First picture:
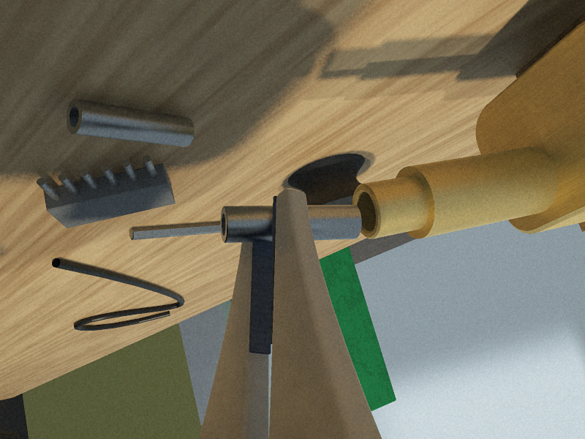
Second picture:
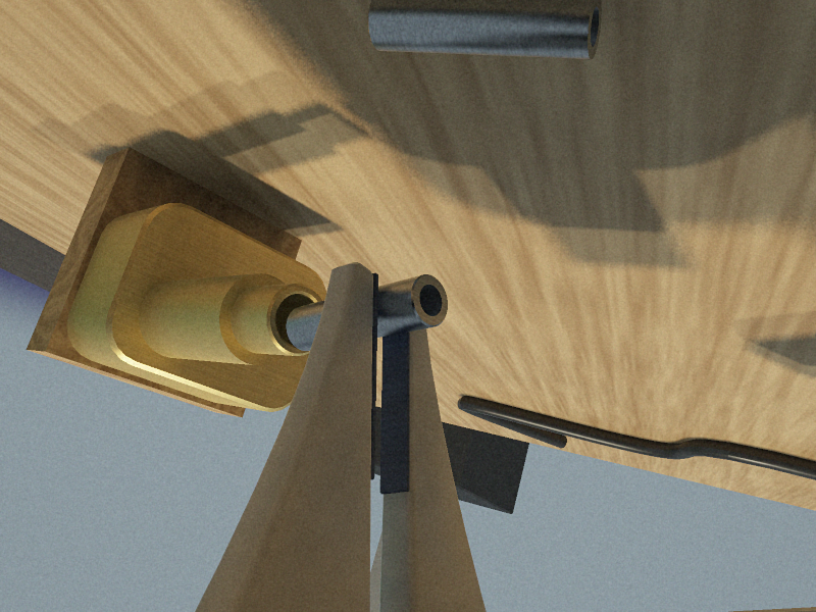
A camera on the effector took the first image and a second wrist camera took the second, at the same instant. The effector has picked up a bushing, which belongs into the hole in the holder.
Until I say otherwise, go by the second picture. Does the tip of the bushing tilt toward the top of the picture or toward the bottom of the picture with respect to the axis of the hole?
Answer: Down
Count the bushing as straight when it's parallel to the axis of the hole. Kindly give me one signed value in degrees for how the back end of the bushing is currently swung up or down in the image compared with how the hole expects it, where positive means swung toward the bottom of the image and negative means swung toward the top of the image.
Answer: -8°
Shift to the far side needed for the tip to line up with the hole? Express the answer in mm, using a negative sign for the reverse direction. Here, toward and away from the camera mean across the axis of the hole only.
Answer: +0.9
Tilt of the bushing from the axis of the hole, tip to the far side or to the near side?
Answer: Near side
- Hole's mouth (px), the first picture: [364, 211]
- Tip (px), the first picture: [354, 221]
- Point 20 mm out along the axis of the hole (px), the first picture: [272, 229]
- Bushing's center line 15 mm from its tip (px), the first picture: [282, 223]
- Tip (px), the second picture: [304, 328]
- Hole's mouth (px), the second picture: [299, 319]
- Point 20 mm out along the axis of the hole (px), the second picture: [381, 319]
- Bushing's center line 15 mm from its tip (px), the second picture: [370, 313]
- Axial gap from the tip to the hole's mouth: 2.7 mm
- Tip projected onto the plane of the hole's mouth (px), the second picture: [294, 328]
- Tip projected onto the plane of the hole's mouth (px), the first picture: [366, 219]
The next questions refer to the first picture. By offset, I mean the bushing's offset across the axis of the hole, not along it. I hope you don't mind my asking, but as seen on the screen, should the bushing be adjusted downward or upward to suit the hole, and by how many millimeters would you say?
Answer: Upward, 1.6 mm
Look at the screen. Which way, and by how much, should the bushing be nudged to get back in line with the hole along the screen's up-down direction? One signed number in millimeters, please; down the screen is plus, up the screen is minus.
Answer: -1.6 mm
